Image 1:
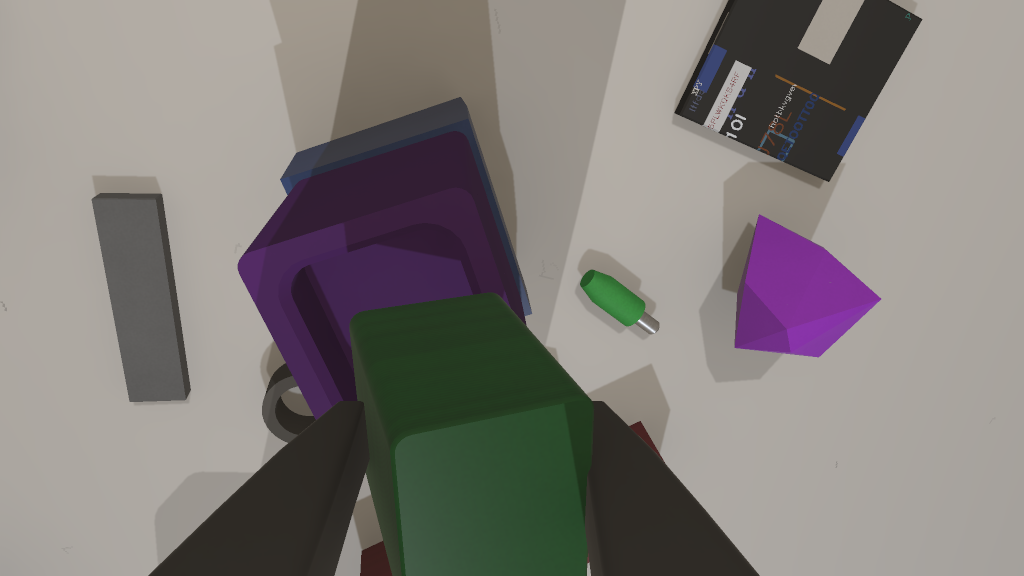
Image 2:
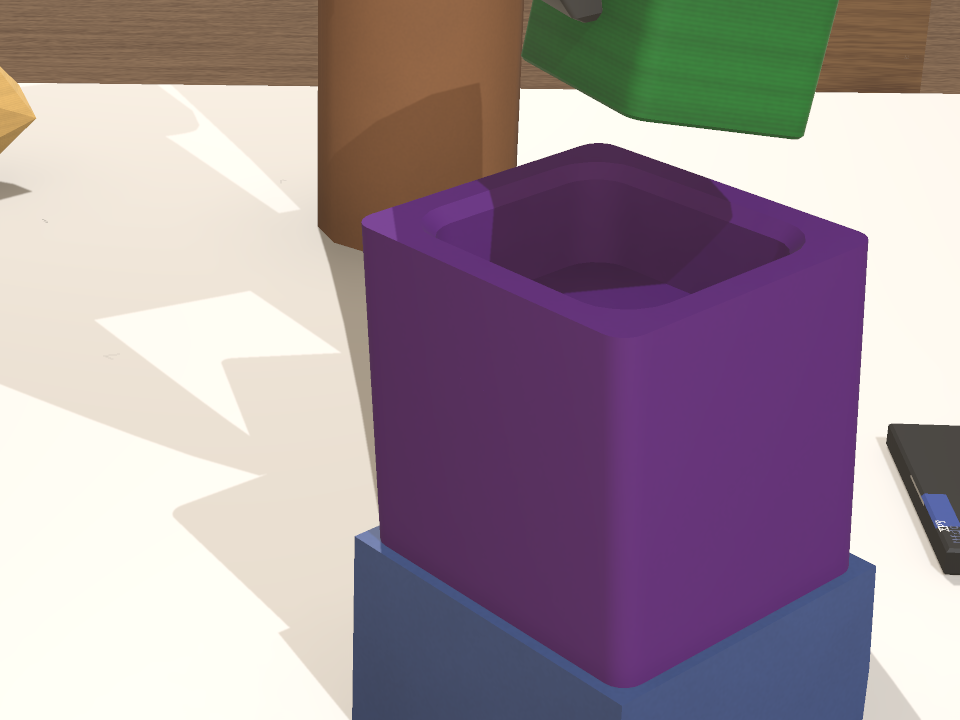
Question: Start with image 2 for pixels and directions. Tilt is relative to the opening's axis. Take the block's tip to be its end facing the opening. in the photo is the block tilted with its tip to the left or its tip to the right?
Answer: left
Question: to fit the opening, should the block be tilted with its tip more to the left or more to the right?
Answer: right
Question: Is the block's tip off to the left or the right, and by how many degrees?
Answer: The left, 12.7°
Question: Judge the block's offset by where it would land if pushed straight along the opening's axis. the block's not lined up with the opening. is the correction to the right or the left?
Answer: to the left
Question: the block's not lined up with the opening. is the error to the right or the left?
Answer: to the right
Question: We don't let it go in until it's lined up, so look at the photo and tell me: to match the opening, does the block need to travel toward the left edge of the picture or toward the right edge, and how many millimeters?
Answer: Toward the left edge, 6 mm
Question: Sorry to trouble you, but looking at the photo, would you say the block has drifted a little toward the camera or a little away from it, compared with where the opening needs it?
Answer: away
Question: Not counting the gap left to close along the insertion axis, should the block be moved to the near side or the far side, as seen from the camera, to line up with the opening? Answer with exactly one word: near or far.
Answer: near
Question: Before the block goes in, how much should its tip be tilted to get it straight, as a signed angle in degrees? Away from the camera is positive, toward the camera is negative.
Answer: +9.0°
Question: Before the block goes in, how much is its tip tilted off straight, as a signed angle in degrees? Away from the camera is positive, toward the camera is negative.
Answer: -9.0°
